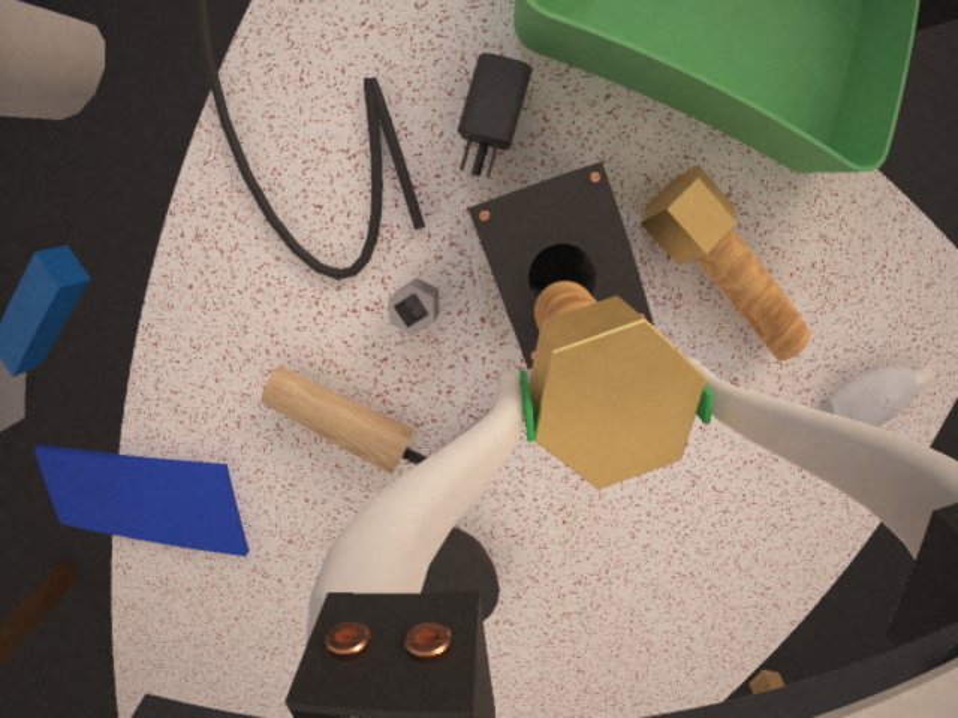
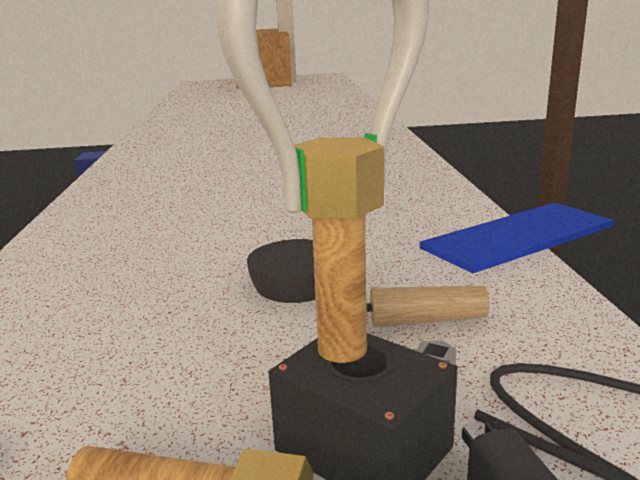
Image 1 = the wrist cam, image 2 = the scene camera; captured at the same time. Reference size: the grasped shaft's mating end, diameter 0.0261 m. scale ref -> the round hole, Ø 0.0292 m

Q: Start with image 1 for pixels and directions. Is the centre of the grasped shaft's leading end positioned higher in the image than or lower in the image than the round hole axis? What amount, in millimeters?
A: Lower, 14.6 mm
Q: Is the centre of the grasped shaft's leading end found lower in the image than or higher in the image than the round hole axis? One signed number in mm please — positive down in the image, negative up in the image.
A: 14.6
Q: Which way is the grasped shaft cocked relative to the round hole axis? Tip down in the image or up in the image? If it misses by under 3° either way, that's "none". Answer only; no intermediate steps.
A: none
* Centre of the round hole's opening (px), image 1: (562, 277)
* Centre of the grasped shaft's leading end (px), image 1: (564, 311)
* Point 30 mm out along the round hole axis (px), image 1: (572, 289)
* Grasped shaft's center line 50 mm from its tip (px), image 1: (582, 341)
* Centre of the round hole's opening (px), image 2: (359, 360)
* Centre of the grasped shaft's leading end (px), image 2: (342, 348)
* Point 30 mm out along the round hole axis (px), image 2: (358, 309)
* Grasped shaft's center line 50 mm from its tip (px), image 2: (339, 263)
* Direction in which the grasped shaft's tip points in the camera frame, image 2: [0.04, 0.93, 0.37]
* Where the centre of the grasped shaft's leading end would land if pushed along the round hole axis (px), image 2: (342, 349)
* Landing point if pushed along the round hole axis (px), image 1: (564, 311)
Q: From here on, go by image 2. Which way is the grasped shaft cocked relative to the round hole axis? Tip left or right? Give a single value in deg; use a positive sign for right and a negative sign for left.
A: 0.0
